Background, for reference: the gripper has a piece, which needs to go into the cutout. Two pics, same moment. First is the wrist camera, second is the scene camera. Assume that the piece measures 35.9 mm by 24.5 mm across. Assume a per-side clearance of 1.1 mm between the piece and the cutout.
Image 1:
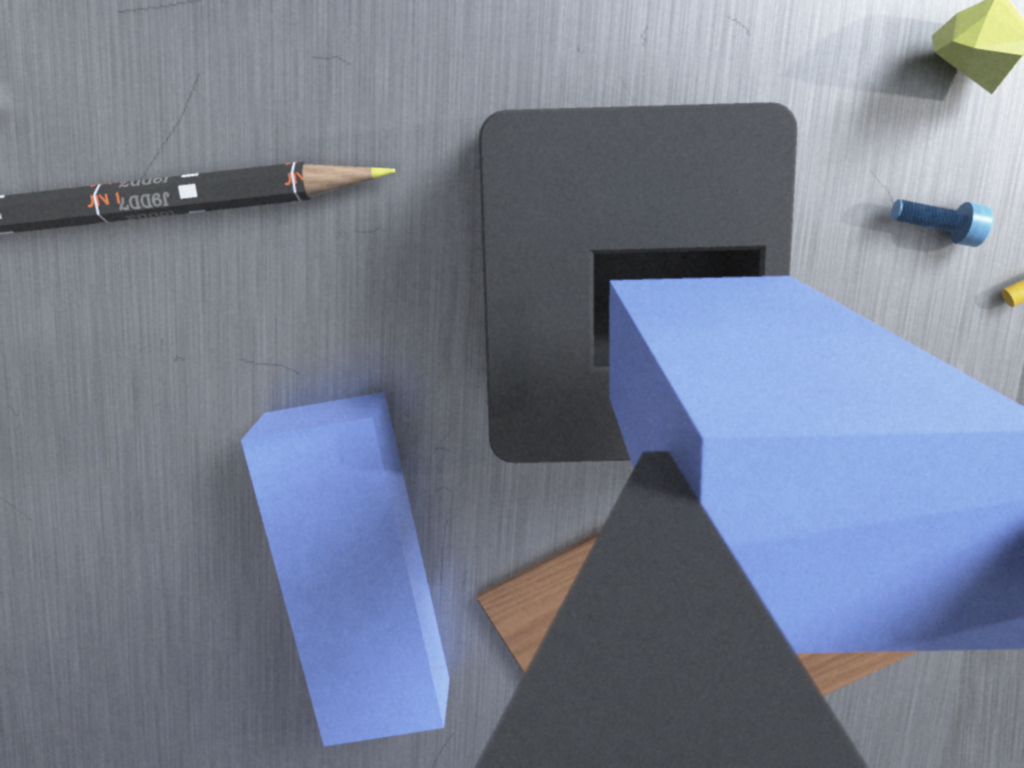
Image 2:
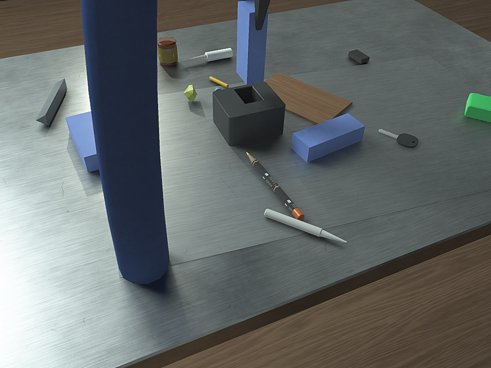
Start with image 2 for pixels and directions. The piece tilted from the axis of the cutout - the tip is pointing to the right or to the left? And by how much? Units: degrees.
0°
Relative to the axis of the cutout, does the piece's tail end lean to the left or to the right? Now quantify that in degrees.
0°
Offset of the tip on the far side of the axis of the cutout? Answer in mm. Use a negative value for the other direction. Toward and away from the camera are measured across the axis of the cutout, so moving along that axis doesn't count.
0
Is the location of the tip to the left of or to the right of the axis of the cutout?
Right
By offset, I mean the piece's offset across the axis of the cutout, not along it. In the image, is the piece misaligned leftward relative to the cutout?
No
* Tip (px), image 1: (698, 338)
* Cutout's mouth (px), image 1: (676, 309)
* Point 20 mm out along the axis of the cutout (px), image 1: (692, 327)
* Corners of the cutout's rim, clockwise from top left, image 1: (593, 254), (761, 249), (756, 363), (594, 367)
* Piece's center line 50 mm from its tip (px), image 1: (760, 412)
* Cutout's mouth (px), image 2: (248, 94)
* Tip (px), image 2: (249, 76)
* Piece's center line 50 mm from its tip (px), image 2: (251, 41)
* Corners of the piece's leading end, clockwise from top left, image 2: (236, 72), (252, 69), (263, 81), (246, 84)
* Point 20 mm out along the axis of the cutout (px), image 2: (249, 81)
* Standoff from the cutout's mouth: 28 mm
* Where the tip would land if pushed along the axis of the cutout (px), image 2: (249, 94)
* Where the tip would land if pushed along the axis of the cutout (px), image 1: (675, 312)
